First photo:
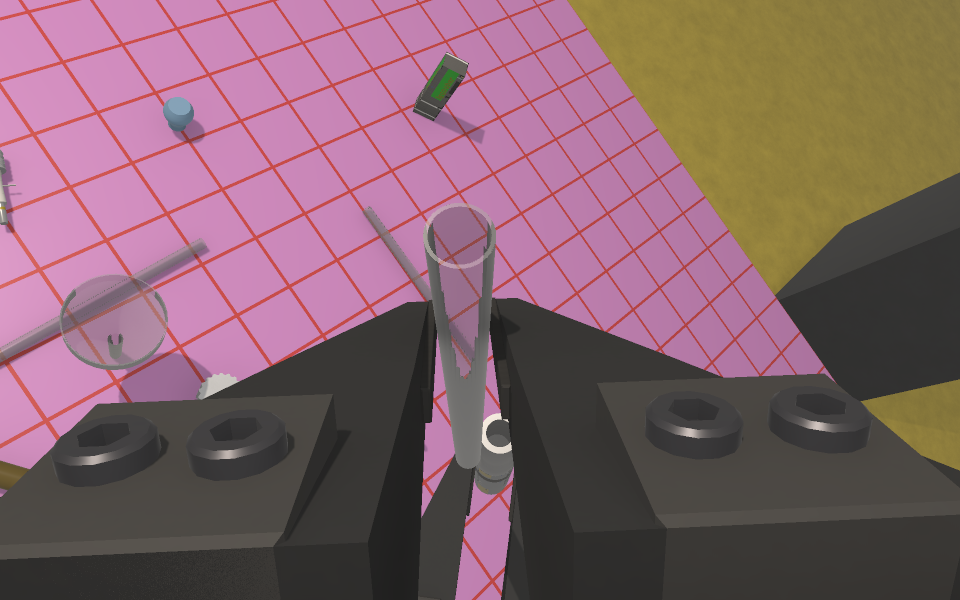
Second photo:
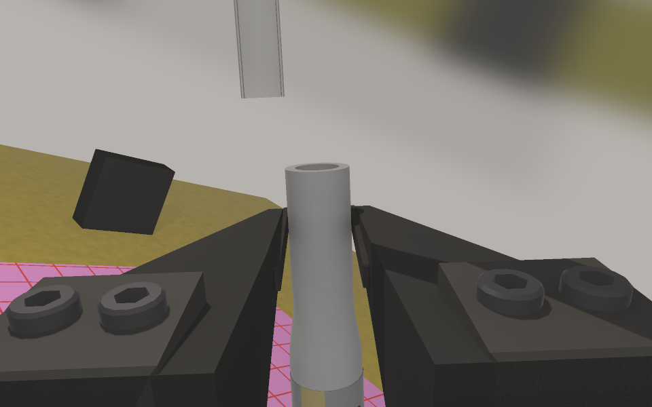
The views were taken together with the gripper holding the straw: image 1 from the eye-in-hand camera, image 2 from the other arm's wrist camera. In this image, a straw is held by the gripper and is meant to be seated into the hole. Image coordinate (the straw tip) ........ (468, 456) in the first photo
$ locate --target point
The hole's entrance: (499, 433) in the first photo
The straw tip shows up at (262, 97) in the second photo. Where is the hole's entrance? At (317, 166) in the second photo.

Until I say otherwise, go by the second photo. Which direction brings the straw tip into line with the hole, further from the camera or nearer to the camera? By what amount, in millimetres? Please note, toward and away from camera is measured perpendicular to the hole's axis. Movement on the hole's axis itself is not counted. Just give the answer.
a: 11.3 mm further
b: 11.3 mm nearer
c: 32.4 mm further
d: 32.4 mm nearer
a
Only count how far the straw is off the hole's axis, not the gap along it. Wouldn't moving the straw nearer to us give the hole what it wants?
No
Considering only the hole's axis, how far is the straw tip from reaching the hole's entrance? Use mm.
15.6 mm
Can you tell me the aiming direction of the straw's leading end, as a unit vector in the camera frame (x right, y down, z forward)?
[0.04, 0.98, 0.21]
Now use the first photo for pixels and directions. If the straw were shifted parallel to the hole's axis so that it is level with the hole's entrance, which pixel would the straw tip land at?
(468, 462)
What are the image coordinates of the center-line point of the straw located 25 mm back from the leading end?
(467, 443)
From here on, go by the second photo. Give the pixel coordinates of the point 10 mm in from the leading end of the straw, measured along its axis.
(259, 43)
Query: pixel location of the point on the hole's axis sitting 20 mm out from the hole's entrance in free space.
(312, 74)
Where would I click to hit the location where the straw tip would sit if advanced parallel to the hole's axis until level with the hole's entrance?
(268, 177)
